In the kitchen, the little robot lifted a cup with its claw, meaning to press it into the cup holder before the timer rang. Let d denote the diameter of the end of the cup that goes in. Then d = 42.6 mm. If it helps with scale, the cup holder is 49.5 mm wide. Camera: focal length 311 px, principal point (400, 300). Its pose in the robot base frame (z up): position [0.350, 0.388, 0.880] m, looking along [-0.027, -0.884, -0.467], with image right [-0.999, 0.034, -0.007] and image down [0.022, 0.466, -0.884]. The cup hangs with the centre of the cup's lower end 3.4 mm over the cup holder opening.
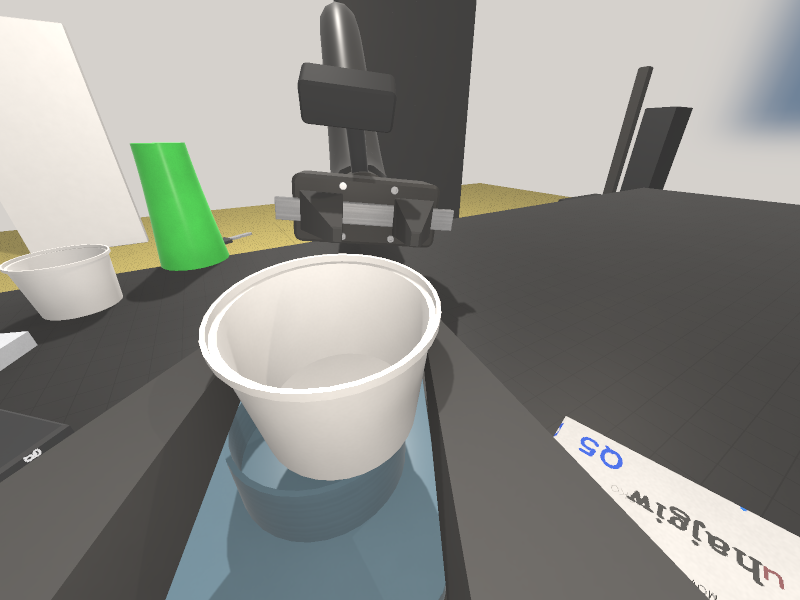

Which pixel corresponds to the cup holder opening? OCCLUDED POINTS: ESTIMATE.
(319, 408)
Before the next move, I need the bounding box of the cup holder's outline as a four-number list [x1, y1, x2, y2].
[228, 357, 400, 490]
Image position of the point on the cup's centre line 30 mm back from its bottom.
(330, 323)
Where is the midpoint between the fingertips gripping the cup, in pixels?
(340, 329)
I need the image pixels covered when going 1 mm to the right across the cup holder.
3.5
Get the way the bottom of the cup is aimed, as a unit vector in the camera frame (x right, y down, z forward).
[-0.01, 0.83, 0.56]
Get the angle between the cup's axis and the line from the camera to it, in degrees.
38.6°
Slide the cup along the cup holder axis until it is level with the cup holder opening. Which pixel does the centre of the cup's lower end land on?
(343, 413)
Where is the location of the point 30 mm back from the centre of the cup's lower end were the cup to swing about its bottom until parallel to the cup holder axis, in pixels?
(331, 316)
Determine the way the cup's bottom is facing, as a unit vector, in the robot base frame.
[0.01, -0.10, -0.99]
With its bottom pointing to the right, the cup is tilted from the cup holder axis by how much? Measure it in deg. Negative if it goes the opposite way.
1.1
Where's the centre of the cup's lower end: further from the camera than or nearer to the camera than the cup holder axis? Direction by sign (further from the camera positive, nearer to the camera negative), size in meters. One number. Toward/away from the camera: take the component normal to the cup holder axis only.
-0.0041
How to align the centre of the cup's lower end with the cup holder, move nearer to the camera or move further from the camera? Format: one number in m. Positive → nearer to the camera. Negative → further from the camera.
-0.0041
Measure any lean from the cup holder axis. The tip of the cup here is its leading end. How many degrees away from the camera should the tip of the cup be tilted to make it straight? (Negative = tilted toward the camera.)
-5.9°
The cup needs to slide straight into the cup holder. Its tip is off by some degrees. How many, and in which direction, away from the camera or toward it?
5.9 degrees, away from the camera.
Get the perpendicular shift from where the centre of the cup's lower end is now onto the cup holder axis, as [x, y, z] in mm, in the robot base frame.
[7.7, -2.1, 0.0]
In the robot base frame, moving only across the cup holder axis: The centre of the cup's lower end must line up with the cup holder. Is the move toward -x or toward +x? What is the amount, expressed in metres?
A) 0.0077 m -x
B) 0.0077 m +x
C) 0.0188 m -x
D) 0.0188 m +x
B
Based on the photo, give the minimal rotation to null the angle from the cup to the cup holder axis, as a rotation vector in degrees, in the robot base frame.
[6, 0, 0]
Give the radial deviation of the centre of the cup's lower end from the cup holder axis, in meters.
0.0080 m
